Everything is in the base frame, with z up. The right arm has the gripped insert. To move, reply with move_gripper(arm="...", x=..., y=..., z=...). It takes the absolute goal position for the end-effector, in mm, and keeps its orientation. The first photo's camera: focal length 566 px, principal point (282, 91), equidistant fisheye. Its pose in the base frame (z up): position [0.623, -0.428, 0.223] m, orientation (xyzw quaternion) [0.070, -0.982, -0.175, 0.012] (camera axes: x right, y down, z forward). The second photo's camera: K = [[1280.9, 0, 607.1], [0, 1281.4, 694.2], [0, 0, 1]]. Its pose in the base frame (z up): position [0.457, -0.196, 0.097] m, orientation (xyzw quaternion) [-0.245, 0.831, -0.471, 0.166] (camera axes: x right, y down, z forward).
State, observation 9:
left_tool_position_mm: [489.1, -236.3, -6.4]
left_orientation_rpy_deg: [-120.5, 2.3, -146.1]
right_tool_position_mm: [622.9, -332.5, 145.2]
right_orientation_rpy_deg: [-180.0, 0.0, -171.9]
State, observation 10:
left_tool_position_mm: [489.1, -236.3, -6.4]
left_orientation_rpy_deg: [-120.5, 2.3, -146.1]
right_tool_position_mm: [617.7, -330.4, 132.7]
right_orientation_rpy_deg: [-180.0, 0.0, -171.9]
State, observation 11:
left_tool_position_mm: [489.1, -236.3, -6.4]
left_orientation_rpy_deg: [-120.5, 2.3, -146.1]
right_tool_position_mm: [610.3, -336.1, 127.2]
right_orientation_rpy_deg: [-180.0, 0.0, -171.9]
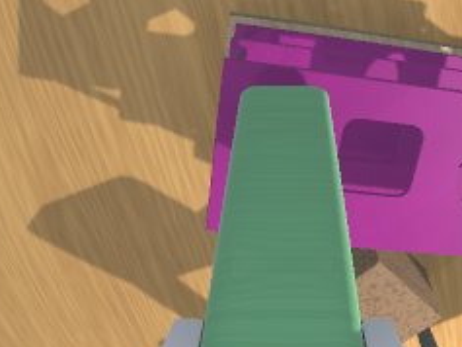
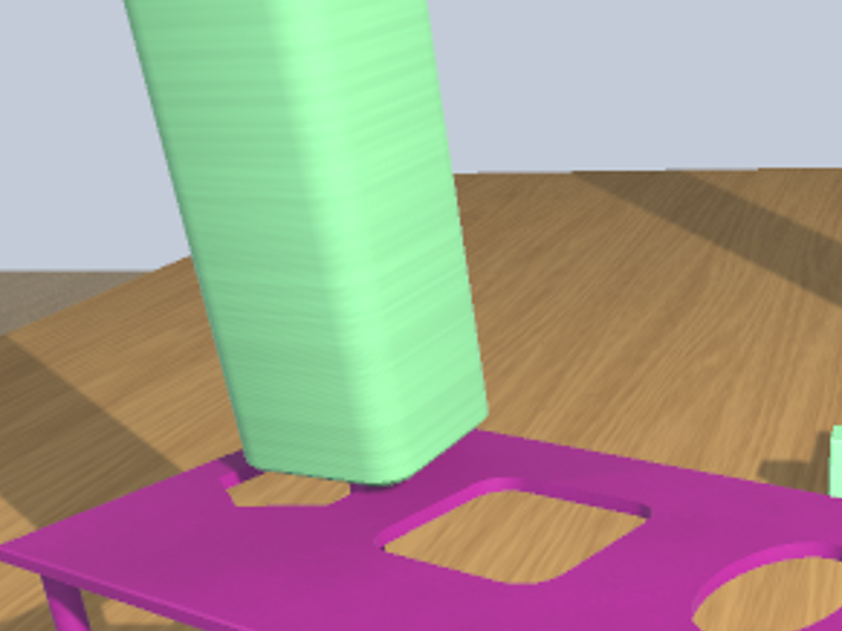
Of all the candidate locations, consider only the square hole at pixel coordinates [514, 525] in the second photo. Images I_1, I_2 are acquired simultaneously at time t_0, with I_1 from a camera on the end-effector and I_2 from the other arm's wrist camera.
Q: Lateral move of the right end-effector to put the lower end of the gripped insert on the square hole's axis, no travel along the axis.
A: move_gripper(arm="right", x=570.9, y=-324.7, z=127.2)

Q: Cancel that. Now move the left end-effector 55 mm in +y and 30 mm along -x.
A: move_gripper(arm="left", x=459.1, y=-181.3, z=-6.4)
